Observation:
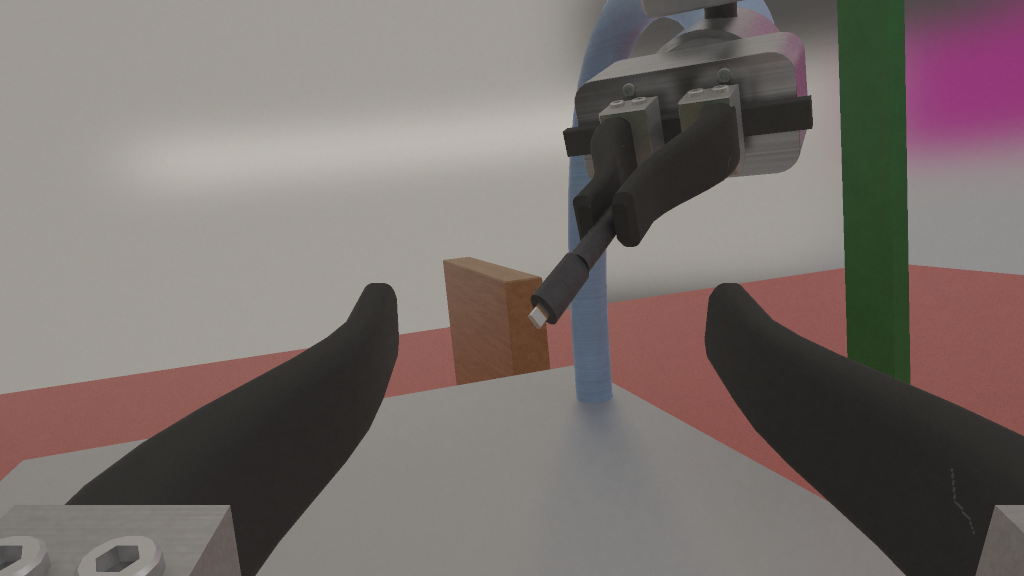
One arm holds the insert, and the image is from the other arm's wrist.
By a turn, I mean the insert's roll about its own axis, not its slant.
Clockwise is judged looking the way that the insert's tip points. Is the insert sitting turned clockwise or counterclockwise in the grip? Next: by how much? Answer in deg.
28.2 degrees clockwise
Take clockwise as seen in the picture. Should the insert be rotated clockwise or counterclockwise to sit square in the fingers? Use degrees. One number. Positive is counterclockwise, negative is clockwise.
-28.2
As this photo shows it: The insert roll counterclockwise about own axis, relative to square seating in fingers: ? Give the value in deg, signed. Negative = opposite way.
+28.2
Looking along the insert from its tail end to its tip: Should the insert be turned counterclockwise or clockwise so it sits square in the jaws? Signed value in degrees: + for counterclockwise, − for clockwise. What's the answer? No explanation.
+28.2
